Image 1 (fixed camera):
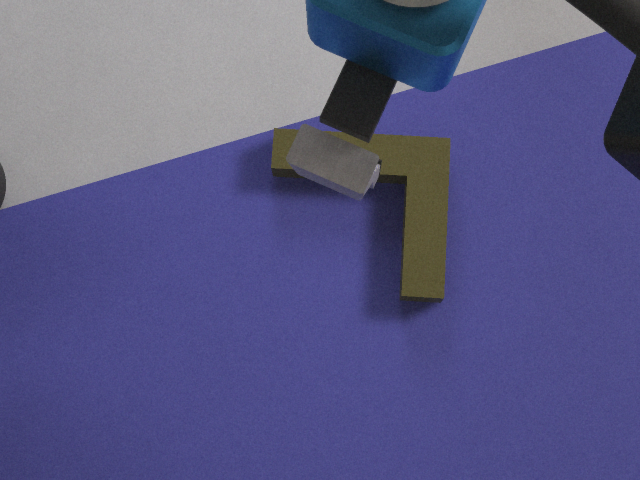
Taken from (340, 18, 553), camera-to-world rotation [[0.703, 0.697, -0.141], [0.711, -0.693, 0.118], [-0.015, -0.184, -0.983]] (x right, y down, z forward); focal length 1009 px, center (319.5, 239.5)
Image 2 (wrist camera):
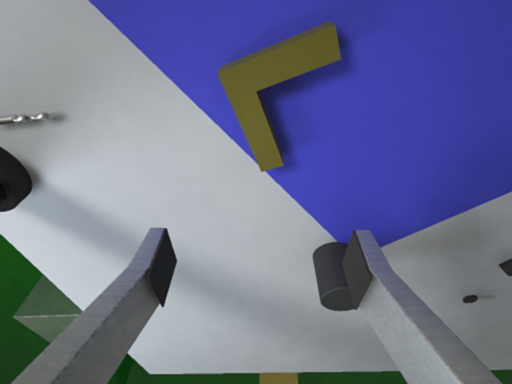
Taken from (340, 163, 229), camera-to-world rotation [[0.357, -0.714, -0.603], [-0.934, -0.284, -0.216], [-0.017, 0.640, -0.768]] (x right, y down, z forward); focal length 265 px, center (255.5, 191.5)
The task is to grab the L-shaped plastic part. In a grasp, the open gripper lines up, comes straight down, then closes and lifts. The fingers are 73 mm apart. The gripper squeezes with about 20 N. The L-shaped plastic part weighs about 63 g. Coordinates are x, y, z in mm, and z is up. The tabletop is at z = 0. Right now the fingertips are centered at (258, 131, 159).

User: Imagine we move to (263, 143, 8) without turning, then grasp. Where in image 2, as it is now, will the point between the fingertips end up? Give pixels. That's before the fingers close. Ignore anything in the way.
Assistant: (249, 94)

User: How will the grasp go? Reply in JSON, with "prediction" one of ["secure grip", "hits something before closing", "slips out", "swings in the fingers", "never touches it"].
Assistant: {"prediction": "secure grip"}

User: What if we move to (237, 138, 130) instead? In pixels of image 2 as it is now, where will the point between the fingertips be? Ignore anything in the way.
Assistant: (234, 223)

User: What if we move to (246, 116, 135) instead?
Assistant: (278, 230)

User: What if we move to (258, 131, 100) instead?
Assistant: (260, 167)

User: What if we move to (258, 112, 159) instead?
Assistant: (301, 257)

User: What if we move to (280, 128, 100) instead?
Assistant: (281, 137)

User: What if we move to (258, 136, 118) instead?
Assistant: (251, 183)

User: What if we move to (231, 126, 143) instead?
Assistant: (251, 255)

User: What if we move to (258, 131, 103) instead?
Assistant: (260, 169)
